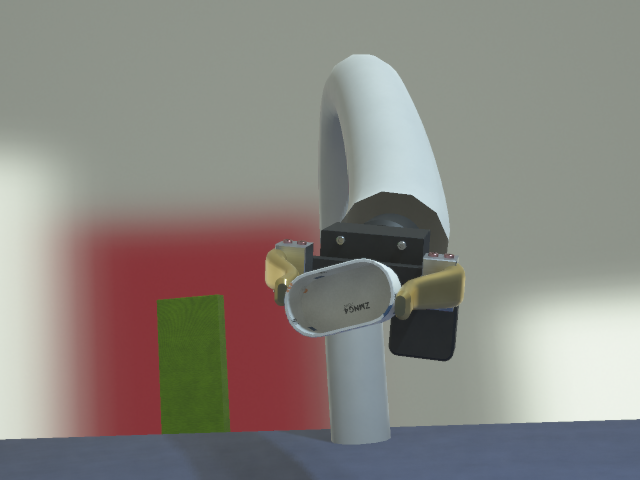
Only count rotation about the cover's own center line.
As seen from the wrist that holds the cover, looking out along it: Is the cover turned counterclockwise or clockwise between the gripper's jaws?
Clockwise
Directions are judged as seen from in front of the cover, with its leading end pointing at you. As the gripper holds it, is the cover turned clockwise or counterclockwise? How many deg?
20° counterclockwise
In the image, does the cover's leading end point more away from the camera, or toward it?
Toward
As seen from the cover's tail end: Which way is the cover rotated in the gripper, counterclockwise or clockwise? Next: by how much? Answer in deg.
20° clockwise
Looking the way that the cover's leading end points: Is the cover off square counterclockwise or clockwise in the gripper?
Clockwise
